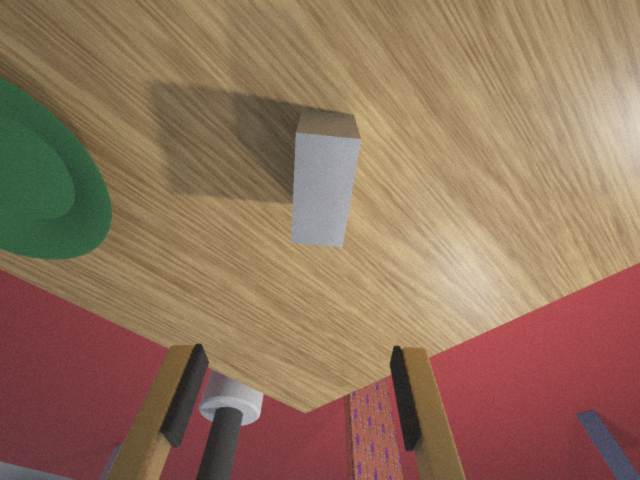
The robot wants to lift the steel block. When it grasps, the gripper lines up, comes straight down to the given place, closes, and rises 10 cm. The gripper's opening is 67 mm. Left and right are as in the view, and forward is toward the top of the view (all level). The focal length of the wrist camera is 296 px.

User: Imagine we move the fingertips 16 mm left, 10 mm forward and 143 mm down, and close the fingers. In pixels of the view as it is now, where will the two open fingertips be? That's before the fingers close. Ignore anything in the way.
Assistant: [245, 169] and [336, 169]

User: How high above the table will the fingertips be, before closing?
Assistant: 14 mm

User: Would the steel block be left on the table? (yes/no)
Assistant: yes

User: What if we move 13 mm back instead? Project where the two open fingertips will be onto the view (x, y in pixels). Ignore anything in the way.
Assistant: [213, 372] and [386, 374]

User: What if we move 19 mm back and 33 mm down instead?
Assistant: [237, 314] and [373, 315]
